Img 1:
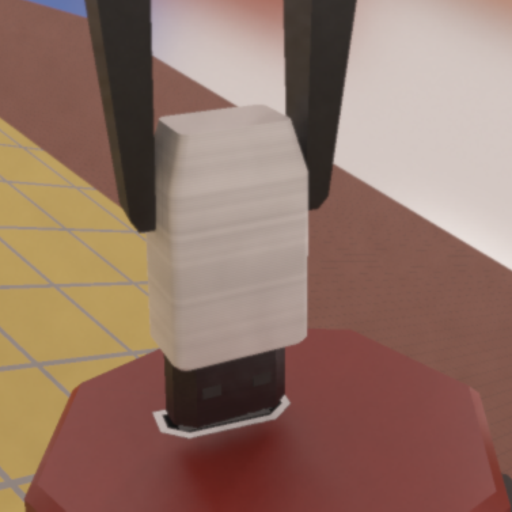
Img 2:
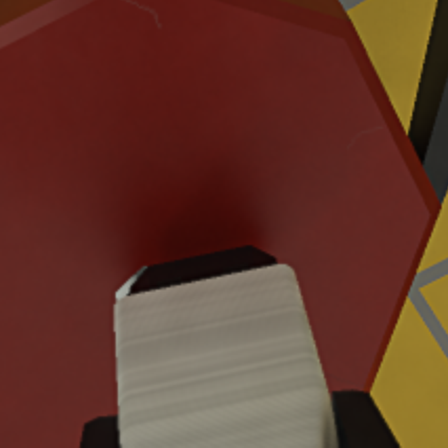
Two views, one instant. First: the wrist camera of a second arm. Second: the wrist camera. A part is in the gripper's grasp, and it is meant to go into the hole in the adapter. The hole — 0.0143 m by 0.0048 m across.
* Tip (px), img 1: (229, 408)
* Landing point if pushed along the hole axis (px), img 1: (230, 427)

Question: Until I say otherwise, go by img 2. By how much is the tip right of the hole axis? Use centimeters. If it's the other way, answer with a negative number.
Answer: 0.06
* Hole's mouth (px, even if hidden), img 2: (200, 292)

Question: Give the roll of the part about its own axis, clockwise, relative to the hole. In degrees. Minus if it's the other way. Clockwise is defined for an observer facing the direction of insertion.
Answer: -7

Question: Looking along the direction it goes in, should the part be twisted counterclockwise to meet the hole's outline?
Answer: No.
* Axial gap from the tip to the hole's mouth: 0.25 cm
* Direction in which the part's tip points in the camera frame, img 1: [0.01, 0.96, 0.28]
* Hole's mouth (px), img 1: (224, 413)
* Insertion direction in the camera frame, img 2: [-0.12, -0.20, 0.97]
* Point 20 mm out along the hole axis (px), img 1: (217, 259)

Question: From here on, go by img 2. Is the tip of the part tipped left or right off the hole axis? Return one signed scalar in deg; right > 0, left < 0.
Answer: 1

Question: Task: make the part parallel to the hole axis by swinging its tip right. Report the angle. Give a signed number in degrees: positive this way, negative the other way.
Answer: -1
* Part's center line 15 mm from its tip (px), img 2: (217, 362)
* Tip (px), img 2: (203, 275)
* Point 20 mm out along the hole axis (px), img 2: (224, 411)
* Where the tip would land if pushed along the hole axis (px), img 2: (200, 262)
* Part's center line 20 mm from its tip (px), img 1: (226, 249)

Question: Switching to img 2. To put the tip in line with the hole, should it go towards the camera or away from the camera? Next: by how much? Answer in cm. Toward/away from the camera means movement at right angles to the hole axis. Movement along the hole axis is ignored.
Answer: 0.30 cm away

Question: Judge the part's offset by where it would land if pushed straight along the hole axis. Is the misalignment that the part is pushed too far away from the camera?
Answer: No

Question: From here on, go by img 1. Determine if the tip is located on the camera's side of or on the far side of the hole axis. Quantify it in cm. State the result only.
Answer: 0.30 cm to the camera's side

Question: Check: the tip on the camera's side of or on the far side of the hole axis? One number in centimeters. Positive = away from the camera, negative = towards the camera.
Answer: -0.30

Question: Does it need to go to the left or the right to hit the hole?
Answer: left

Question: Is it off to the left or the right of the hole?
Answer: right
